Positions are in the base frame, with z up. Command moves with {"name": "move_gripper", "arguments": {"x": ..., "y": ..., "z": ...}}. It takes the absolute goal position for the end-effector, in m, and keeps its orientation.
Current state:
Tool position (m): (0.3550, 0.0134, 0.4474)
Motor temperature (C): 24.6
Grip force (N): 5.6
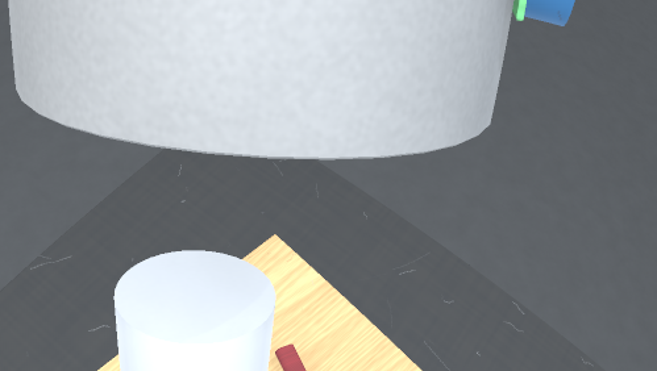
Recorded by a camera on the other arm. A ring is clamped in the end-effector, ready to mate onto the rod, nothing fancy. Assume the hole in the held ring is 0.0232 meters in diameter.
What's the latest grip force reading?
5.6 N
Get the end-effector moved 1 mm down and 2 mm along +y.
{"name": "move_gripper", "arguments": {"x": 0.3550, "y": 0.0154, "z": 0.4464}}
